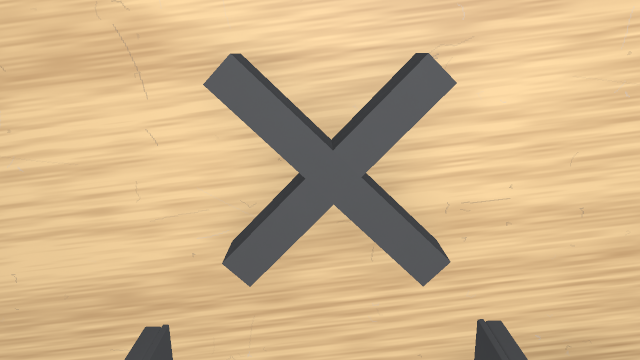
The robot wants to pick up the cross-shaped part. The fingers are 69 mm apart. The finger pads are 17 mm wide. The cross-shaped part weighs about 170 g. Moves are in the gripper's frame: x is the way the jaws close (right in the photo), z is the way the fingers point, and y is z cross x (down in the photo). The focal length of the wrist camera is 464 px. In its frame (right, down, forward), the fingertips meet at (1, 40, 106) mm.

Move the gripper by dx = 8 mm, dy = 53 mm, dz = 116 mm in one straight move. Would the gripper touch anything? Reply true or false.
false

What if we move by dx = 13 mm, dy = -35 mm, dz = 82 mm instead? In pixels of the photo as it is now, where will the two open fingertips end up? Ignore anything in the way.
(264, 141) and (445, 137)

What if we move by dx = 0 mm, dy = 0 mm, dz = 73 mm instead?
(231, 235) and (411, 232)

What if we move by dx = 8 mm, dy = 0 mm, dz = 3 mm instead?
(210, 349) and (504, 344)

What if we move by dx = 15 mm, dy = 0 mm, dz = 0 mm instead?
(239, 355) and (540, 350)

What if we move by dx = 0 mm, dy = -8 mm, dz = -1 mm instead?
(167, 328) and (479, 323)

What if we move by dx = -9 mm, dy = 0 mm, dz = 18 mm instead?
(160, 314) and (418, 309)

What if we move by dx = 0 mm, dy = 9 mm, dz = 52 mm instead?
(221, 283) and (423, 279)
